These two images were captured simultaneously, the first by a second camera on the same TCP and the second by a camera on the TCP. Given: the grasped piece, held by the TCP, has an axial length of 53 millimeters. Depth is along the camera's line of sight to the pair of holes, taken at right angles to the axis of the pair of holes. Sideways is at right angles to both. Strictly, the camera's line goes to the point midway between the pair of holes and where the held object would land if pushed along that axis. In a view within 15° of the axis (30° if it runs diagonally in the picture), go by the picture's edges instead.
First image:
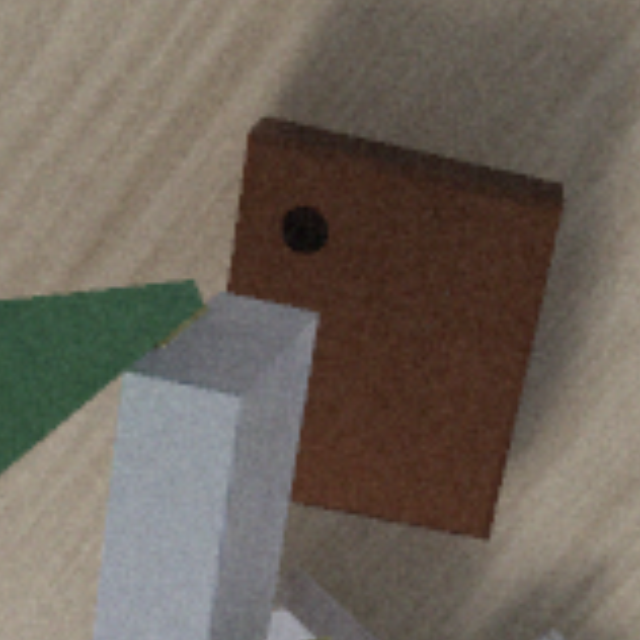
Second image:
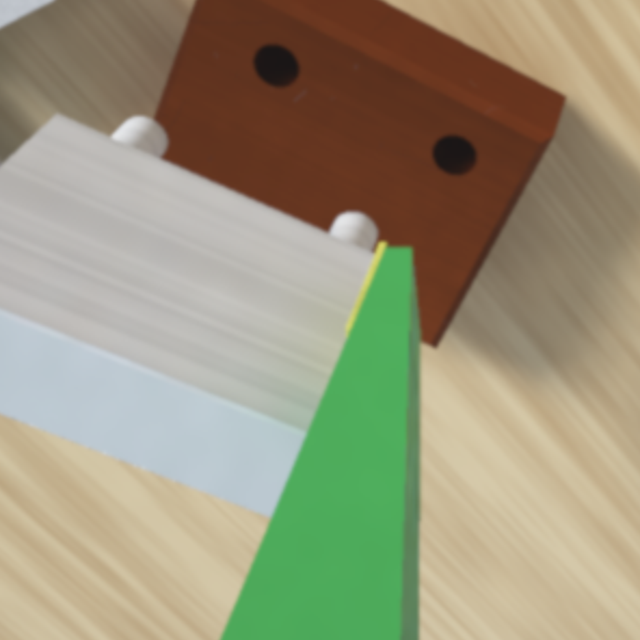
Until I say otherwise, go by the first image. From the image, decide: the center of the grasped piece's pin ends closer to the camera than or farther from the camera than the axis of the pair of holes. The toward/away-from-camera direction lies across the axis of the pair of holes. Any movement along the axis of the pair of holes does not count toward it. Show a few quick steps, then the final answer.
The first image: leading end at (269, 440), pair of holes at (289, 326)
The second image: leading end at (252, 184), pair of holes at (366, 111)
Let g be the gap along the axis, d the offset away from the first image's camera, and s the offset to the right in the first image
s ≈ 4.4 mm
In the first image it looks 15.0 mm out along the axis: 0.31 g + 0.95 d - 0.03 s = 15.0
In the second image it looks 16.5 mm out along the axis: 0.49 g - 0.14 d + 0.86 s = 16.5
Solving: g = 27.9 mm, d = 6.8 mm
Answer: farther
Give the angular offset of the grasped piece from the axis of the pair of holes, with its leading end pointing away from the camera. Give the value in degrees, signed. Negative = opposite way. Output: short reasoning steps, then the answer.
If it were straight, the grasped piece would be seen about 22° from end-on
It's seen about 21° from end-on
Its back end leans 22 - 21 = 1° closer to the camera, so its leading end points farther from the camera
Answer: 1
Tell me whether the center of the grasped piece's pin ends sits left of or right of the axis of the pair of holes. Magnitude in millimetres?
right, 4.4 mm
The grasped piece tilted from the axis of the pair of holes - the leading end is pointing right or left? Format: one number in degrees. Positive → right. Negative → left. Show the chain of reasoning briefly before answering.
Leading end at (269, 440)
50 mm back along its center line: (164, 576)
If it were straight, that would be at (197, 601)
The difference has a component of 39.8 px left
At about 9.76 px/mm, that's 39.8 / 9.76 = 4.1 mm
Its back end leans asin(4.1 / 50) = 5° that way, so its leading end points right
Answer: 5
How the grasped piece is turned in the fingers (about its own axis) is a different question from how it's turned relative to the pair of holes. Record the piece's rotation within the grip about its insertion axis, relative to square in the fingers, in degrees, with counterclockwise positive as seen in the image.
-28°
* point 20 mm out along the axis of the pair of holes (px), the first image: (269, 365)
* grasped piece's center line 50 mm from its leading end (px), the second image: (119, 392)
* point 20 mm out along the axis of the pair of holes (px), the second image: (330, 170)
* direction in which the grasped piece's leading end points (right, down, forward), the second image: [0.00, -0.49, 0.87]
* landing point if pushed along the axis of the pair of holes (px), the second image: (313, 100)
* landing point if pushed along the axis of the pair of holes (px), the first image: (297, 377)
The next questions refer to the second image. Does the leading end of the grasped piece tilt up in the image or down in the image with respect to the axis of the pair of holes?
down
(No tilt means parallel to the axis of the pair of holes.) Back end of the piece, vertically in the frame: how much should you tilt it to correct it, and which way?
3°, down
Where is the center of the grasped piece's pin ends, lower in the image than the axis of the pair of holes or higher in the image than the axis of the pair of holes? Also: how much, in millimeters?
higher, 1.6 mm
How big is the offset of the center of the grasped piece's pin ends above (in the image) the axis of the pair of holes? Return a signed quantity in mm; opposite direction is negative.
1.6
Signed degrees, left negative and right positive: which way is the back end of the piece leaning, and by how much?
+4°
